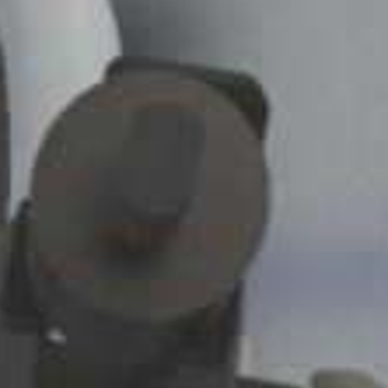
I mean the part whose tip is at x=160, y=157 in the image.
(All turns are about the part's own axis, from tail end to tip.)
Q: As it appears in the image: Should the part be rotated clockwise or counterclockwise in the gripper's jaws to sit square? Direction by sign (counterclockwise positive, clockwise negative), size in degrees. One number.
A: 1
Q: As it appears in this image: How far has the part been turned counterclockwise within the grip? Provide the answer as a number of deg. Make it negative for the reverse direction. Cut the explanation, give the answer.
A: -1
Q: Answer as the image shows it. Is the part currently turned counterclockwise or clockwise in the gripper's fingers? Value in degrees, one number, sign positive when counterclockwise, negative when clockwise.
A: -1
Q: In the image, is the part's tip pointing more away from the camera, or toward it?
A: Toward
